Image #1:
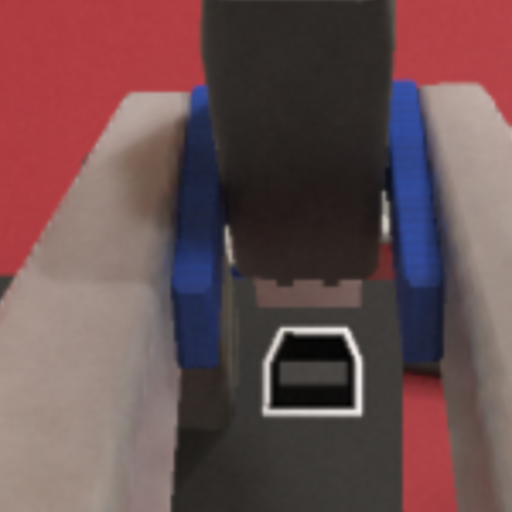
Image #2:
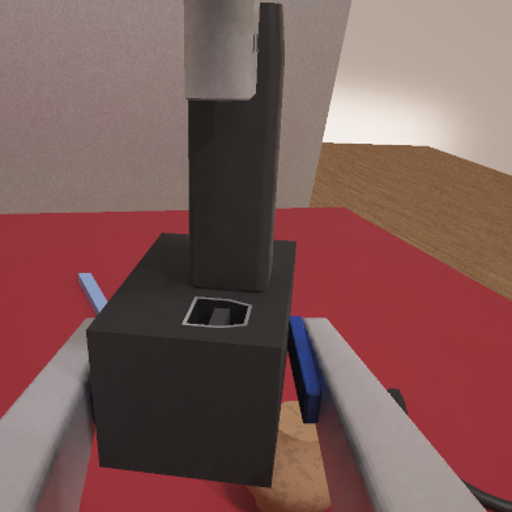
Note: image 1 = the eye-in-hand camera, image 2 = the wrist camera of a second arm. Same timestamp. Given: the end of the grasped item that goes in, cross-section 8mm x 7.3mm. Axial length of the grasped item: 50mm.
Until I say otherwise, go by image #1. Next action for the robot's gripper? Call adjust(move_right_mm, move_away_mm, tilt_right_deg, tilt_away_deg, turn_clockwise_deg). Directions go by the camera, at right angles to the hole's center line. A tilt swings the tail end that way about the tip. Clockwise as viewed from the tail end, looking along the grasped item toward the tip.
adjust(0.0, 0.1, 0, 0, 0)
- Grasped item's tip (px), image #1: [309, 264]
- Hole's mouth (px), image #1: [313, 370]
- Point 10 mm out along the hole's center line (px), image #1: [312, 336]
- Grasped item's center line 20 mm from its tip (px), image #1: [305, 158]
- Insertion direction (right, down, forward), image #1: [0.01, 0.45, 0.89]
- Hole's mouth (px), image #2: [218, 312]
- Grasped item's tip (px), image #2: [222, 97]
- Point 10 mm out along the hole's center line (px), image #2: [220, 244]
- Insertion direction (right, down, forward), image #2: [-0.01, 0.88, 0.48]
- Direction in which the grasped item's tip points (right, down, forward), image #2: [-0.01, 0.88, 0.48]
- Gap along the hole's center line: 28.0 mm
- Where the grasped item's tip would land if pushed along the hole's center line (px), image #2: [218, 312]
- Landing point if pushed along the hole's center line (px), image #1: [313, 371]
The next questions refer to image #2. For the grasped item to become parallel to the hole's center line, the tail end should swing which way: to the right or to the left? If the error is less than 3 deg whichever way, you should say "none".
none
